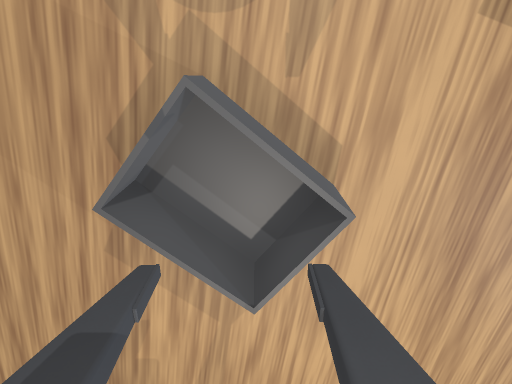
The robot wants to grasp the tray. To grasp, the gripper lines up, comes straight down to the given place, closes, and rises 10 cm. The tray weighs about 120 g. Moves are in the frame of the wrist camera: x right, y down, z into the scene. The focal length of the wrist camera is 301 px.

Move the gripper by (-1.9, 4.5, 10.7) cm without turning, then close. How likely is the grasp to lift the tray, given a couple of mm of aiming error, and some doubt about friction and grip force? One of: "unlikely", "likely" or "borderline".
unlikely
